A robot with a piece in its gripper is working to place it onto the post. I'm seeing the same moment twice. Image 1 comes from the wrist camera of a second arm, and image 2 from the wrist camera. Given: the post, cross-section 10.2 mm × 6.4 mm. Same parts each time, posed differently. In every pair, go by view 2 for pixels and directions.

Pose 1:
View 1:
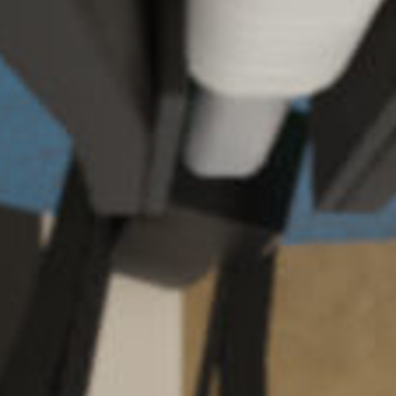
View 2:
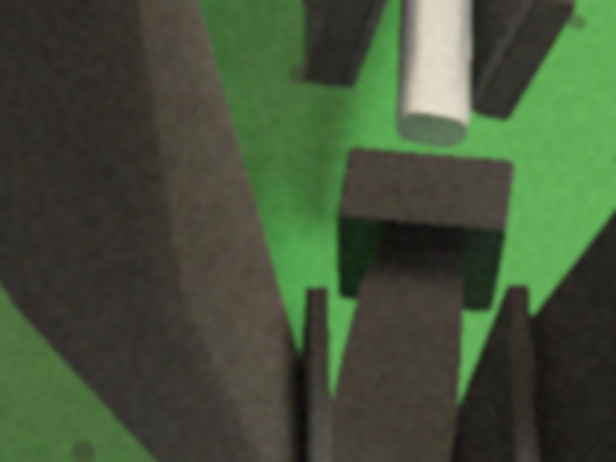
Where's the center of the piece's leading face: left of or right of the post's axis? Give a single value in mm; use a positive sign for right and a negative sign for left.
-0.2
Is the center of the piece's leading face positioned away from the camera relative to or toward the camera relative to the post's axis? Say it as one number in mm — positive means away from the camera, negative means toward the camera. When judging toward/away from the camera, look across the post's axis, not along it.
+2.5

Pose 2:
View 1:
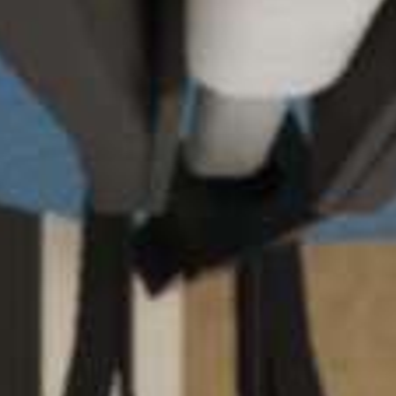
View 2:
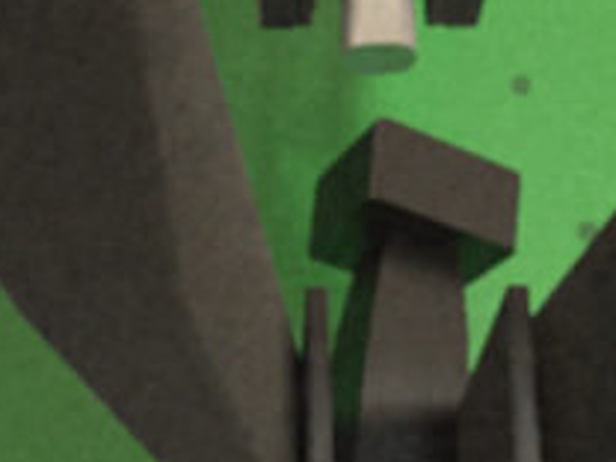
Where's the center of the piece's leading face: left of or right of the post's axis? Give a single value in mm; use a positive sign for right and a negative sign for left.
+4.5
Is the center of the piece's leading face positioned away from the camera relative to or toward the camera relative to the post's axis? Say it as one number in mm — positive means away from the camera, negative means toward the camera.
+0.9

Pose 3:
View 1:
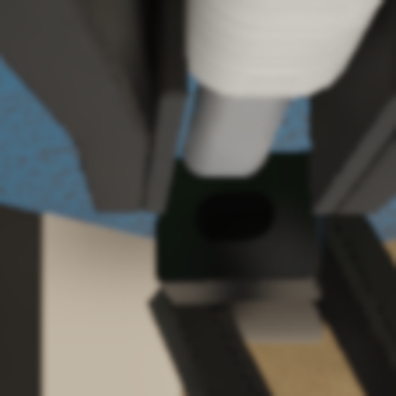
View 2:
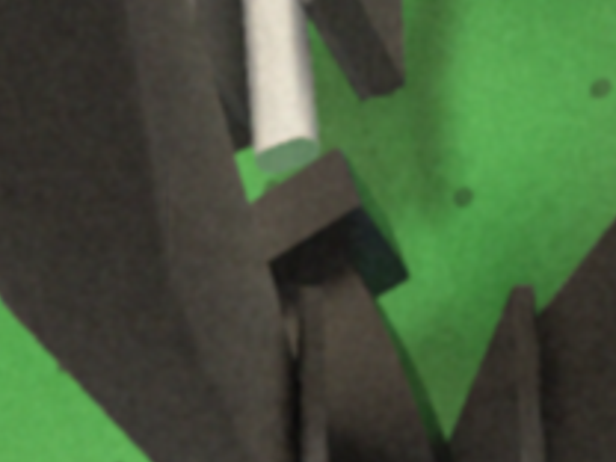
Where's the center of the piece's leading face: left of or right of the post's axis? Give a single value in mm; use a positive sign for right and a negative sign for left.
+0.9
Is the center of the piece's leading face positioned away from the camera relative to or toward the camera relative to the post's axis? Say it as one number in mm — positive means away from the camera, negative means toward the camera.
-5.4

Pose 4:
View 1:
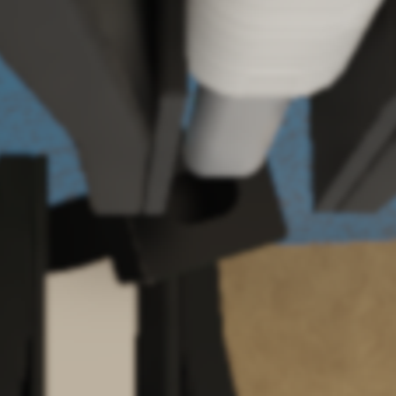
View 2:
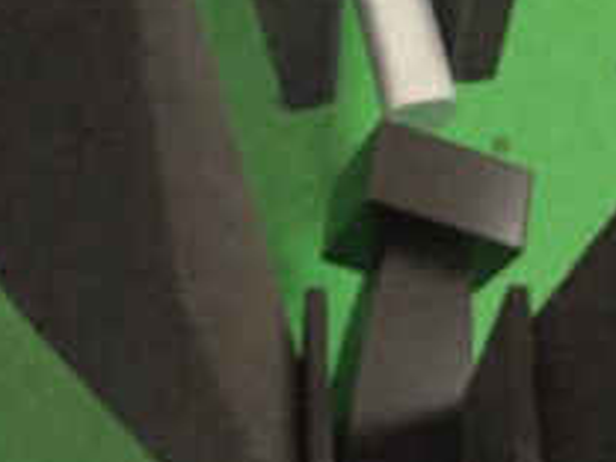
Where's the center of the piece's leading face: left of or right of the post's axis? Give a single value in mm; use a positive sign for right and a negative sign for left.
-0.9
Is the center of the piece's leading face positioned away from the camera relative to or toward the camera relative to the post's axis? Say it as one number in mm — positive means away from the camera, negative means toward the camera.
-3.1
